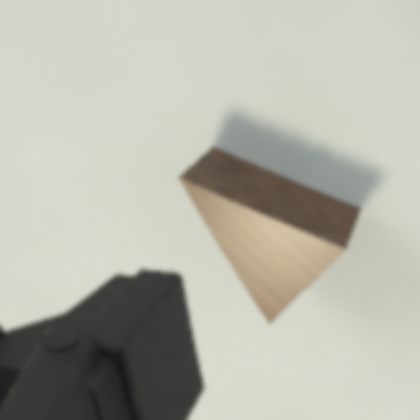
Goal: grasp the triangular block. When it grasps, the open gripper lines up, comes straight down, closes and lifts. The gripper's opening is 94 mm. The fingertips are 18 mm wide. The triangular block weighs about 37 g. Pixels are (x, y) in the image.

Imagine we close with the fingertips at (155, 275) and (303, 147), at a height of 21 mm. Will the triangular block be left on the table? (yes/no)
no
